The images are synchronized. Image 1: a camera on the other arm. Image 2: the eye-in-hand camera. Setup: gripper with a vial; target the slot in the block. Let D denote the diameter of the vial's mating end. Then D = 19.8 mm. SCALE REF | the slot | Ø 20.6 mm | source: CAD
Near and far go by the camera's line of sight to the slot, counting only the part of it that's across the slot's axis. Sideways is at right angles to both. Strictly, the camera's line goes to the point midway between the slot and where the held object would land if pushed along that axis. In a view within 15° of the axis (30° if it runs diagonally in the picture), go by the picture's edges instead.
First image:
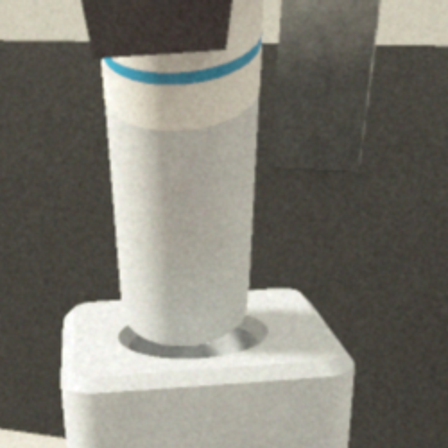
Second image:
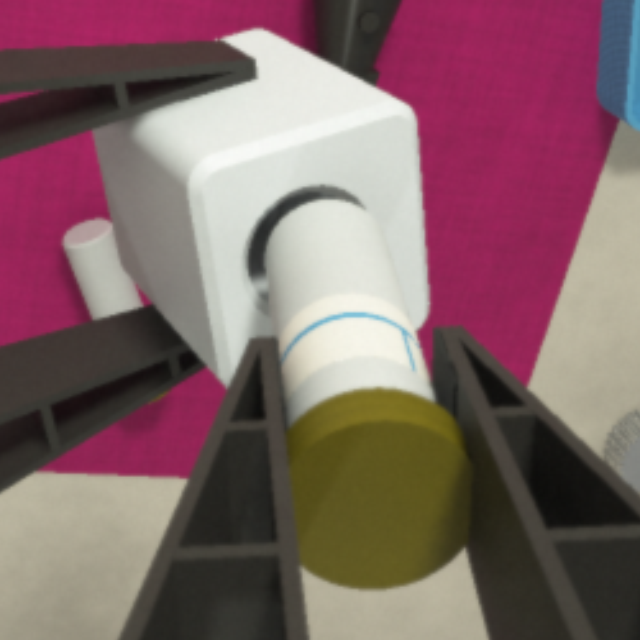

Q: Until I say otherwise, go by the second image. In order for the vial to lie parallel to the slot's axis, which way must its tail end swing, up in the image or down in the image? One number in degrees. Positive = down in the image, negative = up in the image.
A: -15
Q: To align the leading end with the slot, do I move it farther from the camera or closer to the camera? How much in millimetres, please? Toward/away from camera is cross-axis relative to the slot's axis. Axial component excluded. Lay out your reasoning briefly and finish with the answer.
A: The second image: leading end at [325, 255], slot at [309, 256]
The first image: leading end at [184, 309], slot at [192, 332]
Let g be the gap along the axis, d the offset away from the second image's camera, and s the offset downward in the second image
s ≈ -1.8 mm
In the second image it looks 2.0 mm out along the axis: 0.56 g + 0.83 d + 0.01 s = 2.0
In the first image it looks 3.6 mm out along the axis: 0.95 g + 0.22 d - 0.23 s = 3.6
Solving: g = 3.3 mm, d = 0.2 mm
Answer: 0.2 mm closer
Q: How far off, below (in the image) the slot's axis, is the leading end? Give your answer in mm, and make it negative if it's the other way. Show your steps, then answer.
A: Leading end at [325, 255], slot at [309, 256]
Gap along the axis ≈ 3.4 mm
Pushed straight in, it lands at [316, 247]
Its miss has a component of 11.2 px up in the image
Scale that way ≈ 6.19 px/mm
Offset = 11.2 / 6.19 = 1.8 mm
Answer: -1.8
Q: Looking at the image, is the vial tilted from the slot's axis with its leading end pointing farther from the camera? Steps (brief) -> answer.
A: Leading end at [325, 255]
50 mm back along its center line: [358, 412]
If it were straight, that would be at [494, 390]
The difference has a component of 72.3 px closer to the camera
At about 5.8 px/mm, that's 72.3 / 5.8 = 12.5 mm
Its tail end leans asin(12.5 / 50) = 14° that way, so its leading end points farther from the camera
Answer: Yes
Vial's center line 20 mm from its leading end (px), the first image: [183, 197]
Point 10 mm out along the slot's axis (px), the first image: [191, 270]
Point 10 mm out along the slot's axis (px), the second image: [336, 278]
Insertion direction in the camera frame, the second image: [-0.35, -0.47, 0.81]
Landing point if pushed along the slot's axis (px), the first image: [185, 330]
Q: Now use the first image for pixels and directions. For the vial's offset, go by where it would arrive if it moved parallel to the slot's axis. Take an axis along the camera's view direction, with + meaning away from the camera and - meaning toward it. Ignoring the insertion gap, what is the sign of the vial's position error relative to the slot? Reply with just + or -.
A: +
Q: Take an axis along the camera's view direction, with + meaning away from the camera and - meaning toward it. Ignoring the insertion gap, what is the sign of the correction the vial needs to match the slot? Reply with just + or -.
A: -
